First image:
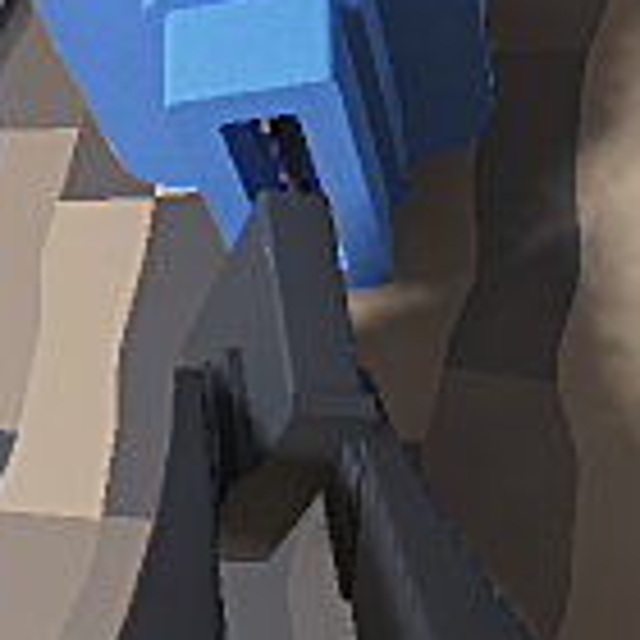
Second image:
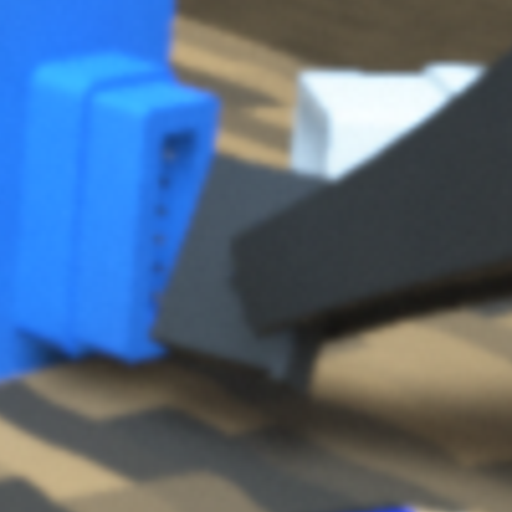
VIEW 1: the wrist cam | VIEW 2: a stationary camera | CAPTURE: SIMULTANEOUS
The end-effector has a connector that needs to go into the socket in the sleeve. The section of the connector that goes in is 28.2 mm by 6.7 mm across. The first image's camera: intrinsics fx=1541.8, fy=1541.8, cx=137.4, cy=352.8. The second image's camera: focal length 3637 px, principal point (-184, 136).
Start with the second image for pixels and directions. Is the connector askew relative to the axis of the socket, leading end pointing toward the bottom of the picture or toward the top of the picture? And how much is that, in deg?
down, 4°
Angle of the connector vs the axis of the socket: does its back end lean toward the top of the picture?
yes
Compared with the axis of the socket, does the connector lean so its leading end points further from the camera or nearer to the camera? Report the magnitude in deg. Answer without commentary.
nearer, 6°
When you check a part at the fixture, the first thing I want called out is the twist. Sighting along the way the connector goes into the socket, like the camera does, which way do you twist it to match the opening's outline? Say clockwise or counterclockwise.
counterclockwise
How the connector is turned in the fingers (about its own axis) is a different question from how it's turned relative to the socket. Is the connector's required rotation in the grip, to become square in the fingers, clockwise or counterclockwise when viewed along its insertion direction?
Counterclockwise
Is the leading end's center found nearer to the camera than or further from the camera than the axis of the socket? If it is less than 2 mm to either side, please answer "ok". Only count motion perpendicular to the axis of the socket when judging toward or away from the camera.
nearer
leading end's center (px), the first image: (249, 277)
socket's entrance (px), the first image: (288, 202)
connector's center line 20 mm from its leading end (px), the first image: (274, 462)
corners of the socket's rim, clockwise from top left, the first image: (217, 124), (297, 112), (349, 269), (280, 277)
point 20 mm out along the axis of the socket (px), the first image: (292, 387)
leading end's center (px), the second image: (190, 252)
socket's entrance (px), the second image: (172, 229)
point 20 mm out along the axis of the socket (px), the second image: (279, 264)
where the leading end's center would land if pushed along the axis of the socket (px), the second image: (152, 239)
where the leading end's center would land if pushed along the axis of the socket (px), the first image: (248, 212)
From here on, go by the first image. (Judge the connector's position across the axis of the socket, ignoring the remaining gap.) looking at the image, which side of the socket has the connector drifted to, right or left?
left
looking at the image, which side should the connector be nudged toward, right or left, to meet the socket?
right
